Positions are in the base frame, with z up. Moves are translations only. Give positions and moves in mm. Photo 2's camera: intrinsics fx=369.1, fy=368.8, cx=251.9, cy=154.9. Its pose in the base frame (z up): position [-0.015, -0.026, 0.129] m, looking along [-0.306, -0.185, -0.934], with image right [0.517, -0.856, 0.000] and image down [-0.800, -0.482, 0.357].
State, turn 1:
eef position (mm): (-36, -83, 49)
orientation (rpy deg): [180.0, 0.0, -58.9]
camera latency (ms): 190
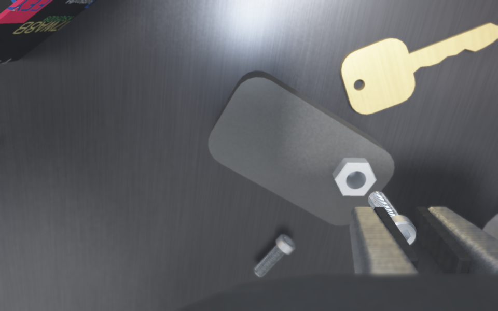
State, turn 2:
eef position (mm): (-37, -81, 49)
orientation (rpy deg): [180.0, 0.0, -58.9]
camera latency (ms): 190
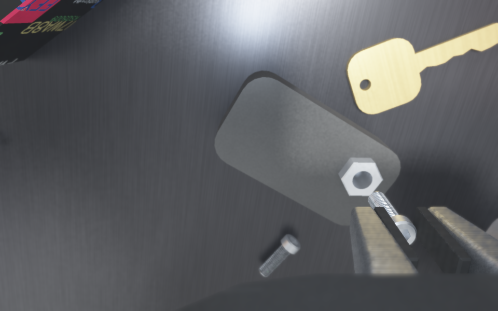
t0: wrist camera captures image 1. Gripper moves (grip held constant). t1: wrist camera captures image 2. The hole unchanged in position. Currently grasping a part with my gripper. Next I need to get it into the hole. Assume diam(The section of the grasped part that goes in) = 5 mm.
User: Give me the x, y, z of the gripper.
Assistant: (-37, -81, 49)
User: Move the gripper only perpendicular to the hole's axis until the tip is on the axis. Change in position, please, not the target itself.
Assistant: (-1, 0, 0)
